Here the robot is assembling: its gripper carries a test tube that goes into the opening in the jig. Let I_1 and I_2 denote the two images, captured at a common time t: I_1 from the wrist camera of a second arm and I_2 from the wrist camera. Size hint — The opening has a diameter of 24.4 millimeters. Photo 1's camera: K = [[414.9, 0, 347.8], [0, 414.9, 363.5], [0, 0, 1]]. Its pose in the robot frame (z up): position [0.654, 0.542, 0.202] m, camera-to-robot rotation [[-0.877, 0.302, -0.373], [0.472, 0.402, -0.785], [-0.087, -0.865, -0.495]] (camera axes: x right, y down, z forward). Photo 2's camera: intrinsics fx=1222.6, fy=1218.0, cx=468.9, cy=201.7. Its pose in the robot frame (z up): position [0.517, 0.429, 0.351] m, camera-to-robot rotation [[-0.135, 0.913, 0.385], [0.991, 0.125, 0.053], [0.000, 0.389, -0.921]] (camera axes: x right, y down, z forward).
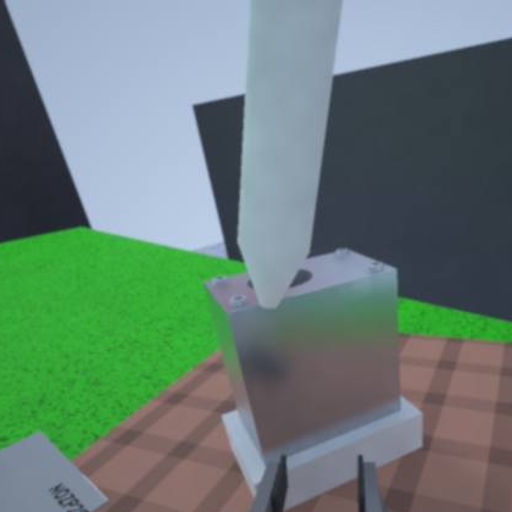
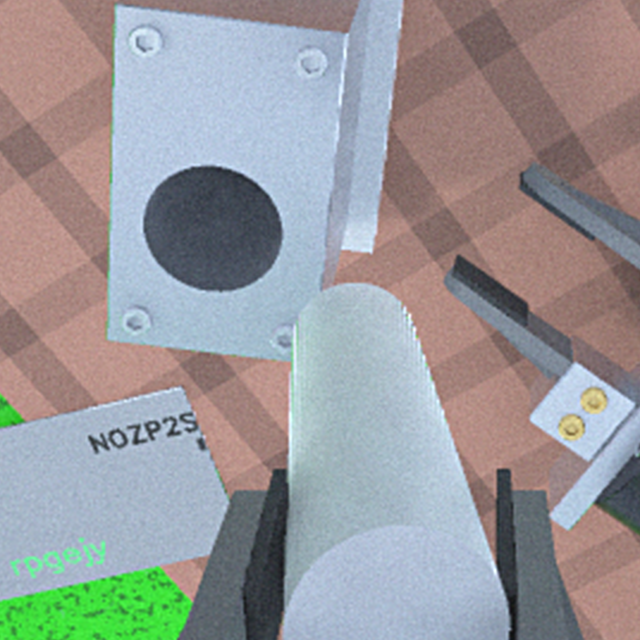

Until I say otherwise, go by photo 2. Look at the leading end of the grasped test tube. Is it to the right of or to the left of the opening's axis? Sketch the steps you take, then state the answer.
Leading end at [349, 314], opening at [213, 230]
Gap along the axis ≈ 0.8 mm
Pushed straight in, it lands at [350, 312]
Its miss has a component of 155.7 px right
Scale that way ≈ 5.67 px/mm
Offset = 155.7 / 5.67 = 27.5 mm
So: Right
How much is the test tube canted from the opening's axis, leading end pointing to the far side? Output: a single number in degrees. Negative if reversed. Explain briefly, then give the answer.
If it were straight, the test tube would be seen about 29° from end-on
It's seen about 15° from end-on
Its tail end leans 29 - 15 = 14° to the near side, so its leading end points to the far side
So: +14
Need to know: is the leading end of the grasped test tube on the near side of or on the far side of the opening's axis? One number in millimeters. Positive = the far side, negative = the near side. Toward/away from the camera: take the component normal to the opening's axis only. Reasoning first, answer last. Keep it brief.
Photo 2: leading end at [349, 314], opening at [213, 230]
Photo 1: leading end at [268, 305], opening at [280, 278]
Let g be the gap along the axis, d the offset away from photo 2's camera, and s the offset to the right in photo 2
s ≈ 27.5 mm
In photo 2 it looks 3.8 mm out along the axis: 0.45 g + 0.88 d - 0.12 s = 3.8
In photo 1 it looks -7.5 mm out along the axis: 0.96 g - 0.03 d - 0.29 s = -7.5
Solving: g = 0.7 mm, d = 7.7 mm
So: +7.7
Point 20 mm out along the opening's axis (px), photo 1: [270, 223]
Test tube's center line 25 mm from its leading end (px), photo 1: [276, 222]
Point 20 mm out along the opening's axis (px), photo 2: [188, 281]
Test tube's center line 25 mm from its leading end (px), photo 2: [355, 354]
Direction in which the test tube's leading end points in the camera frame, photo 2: [-0.13, -0.17, 0.98]
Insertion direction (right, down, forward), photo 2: [0.00, -0.39, 0.92]
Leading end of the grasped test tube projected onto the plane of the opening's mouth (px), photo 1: [269, 307]
